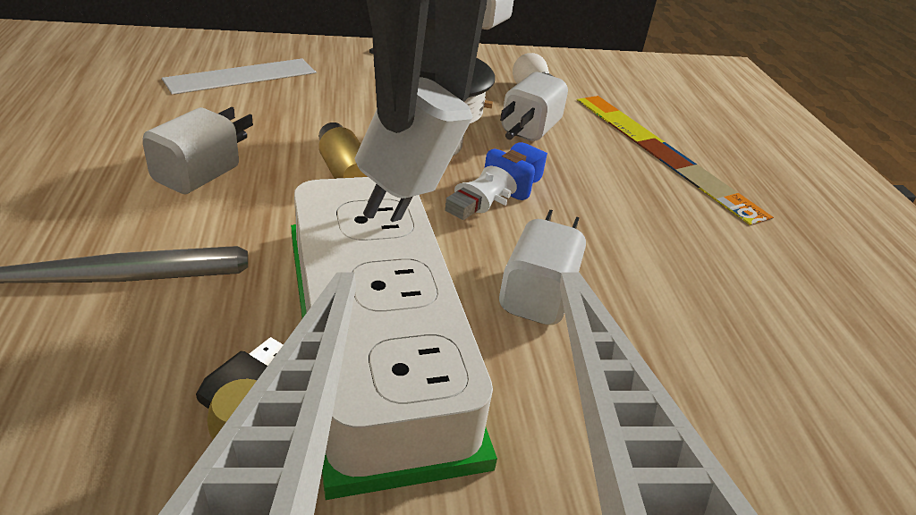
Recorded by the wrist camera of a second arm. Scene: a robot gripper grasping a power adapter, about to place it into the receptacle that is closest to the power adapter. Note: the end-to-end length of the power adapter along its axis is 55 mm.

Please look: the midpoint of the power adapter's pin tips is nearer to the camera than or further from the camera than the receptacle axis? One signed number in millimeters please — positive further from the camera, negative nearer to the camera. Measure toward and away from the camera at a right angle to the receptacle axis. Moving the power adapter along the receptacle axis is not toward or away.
-5
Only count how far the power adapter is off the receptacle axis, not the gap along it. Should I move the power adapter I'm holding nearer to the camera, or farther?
I should move it farther.
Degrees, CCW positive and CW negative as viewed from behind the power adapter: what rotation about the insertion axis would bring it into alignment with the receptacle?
-40°
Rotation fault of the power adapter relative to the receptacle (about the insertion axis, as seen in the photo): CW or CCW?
CCW
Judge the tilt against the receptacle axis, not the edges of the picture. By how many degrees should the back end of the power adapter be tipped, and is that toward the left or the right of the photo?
21°, toward the left.
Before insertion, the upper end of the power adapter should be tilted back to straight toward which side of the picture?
Left
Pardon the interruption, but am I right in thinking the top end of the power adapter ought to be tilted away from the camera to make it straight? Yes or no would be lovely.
No
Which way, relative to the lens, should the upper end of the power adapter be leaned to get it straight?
Toward the lens
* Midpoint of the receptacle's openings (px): (375, 218)
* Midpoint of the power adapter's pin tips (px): (376, 213)
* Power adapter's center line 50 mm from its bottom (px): (429, 105)
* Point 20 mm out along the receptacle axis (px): (376, 177)
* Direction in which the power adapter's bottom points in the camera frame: [-0.44, 0.77, 0.45]
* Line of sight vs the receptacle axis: 55°
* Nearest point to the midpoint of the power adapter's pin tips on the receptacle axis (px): (375, 206)
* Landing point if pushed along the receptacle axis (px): (376, 226)
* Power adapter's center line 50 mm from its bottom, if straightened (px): (380, 99)
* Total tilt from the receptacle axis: 22°
